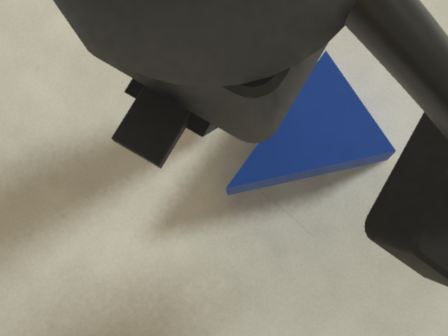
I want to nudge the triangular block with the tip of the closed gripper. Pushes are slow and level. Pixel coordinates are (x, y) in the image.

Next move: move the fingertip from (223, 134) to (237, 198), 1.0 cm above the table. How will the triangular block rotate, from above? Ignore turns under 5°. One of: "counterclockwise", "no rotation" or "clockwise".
counterclockwise
